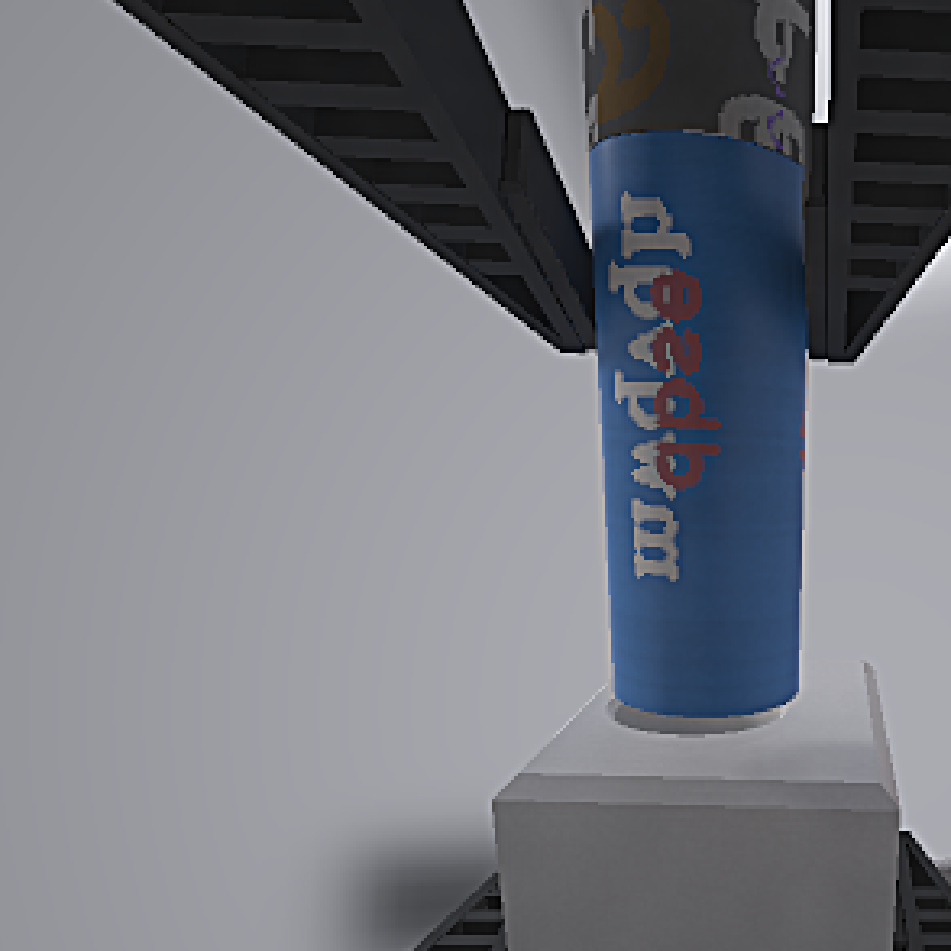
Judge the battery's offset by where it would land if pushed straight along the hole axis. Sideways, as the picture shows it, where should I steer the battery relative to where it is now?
Further left

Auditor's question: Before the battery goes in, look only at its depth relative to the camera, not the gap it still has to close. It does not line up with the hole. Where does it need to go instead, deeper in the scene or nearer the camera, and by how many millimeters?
Deeper in the scene, 20 mm

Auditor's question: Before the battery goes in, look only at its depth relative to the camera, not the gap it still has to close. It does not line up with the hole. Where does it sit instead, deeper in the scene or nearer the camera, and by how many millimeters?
Nearer the camera, 20 mm
